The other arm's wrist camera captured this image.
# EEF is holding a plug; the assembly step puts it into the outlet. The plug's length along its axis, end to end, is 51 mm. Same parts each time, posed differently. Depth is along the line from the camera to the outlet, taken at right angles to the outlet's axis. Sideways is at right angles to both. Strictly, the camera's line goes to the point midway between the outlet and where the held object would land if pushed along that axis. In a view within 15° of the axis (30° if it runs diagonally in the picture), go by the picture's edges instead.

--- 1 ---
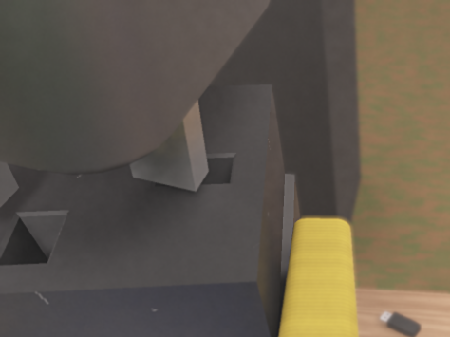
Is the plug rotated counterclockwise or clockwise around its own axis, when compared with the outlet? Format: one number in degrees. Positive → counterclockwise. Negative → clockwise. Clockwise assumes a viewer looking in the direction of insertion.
-16
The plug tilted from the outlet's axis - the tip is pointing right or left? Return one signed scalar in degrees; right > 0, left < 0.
-5
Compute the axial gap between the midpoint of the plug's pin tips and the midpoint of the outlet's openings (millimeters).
1.3

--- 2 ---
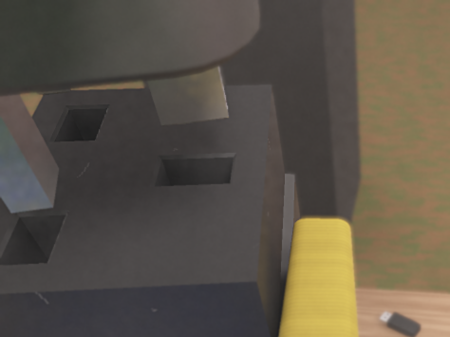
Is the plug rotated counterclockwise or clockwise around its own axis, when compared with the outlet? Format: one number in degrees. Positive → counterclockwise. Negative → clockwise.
+10
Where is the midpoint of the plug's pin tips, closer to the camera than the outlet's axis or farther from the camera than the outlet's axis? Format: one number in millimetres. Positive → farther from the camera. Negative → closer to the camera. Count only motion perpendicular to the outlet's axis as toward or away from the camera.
+1.4
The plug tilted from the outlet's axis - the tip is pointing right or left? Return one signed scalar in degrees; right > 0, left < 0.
-1
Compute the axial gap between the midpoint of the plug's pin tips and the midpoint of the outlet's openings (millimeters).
5.9

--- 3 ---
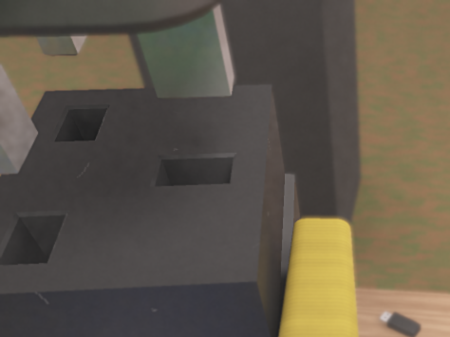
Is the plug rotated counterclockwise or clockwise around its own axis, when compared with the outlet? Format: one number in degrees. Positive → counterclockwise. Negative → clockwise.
0
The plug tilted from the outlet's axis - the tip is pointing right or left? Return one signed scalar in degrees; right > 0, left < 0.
0
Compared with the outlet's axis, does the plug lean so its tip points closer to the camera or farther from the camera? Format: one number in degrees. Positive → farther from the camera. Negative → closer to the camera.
0
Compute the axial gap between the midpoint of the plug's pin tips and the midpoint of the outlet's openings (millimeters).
11.2

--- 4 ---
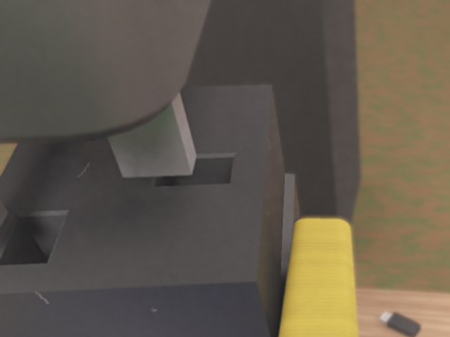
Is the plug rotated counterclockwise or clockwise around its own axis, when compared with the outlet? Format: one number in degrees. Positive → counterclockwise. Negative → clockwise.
0
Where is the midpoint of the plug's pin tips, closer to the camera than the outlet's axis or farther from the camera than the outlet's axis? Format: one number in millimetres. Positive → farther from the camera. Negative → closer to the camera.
-1.2
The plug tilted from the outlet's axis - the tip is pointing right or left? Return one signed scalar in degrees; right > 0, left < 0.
-2
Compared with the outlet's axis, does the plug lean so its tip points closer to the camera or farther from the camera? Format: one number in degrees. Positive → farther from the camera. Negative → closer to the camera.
-4
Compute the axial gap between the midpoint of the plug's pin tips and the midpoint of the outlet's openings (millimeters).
2.4

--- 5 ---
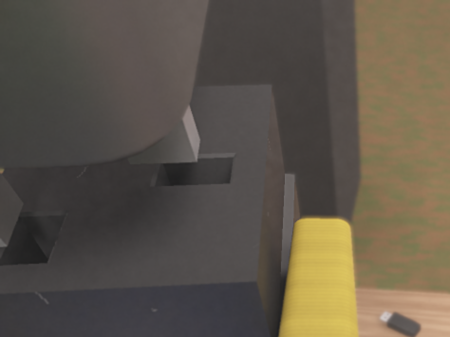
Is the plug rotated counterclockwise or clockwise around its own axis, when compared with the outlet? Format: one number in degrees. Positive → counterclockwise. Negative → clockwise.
0
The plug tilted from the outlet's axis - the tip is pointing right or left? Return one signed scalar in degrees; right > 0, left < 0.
+2
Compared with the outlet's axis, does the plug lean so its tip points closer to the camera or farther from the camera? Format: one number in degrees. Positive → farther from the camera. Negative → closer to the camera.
+4
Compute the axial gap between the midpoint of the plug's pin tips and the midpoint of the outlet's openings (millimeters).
2.3

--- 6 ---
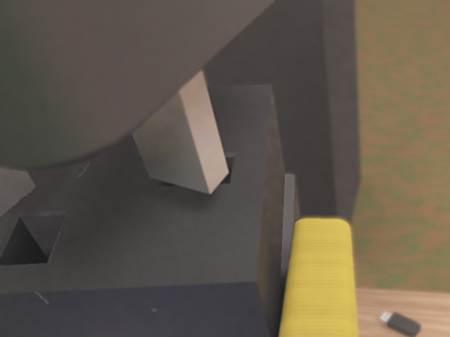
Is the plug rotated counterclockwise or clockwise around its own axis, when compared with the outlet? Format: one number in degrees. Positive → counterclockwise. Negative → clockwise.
-25
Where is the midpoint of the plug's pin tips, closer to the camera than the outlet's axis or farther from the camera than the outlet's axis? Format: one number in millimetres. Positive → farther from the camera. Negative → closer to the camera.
-4.1
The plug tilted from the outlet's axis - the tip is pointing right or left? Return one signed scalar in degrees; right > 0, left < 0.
0
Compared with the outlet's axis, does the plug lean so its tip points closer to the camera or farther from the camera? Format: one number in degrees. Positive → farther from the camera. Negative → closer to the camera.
-1
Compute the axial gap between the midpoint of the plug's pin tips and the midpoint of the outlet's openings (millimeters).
4.0

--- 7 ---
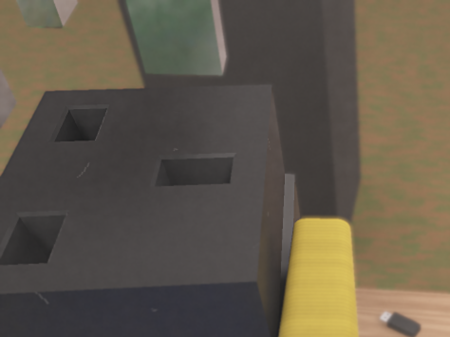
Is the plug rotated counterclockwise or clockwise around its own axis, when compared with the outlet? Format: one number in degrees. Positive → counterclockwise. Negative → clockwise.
0
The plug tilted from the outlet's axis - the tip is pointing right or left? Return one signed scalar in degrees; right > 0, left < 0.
-3
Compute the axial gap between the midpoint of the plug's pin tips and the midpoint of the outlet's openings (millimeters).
14.3

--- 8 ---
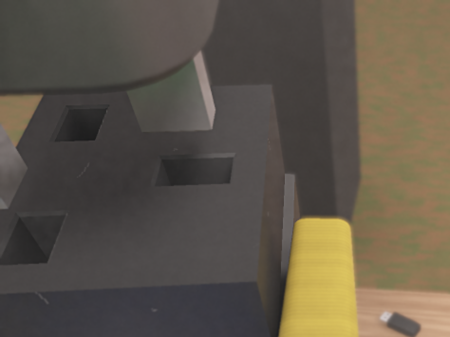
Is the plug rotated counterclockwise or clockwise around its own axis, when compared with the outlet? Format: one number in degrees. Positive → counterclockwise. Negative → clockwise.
0
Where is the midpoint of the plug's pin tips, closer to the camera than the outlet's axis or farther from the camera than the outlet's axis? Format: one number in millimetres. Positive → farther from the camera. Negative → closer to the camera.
0.0
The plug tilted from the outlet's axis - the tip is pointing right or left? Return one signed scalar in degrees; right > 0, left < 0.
0
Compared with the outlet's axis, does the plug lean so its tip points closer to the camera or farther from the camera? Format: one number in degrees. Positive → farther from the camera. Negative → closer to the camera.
0
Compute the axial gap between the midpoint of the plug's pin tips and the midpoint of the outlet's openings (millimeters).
6.8
